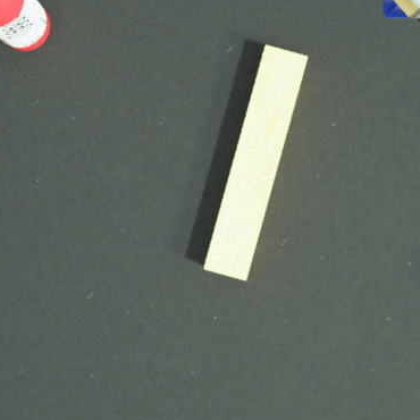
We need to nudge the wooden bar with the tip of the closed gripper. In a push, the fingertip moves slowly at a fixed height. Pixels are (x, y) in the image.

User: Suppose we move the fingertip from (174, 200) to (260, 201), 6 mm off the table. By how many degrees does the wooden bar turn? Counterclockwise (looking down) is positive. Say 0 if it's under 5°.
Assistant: 25
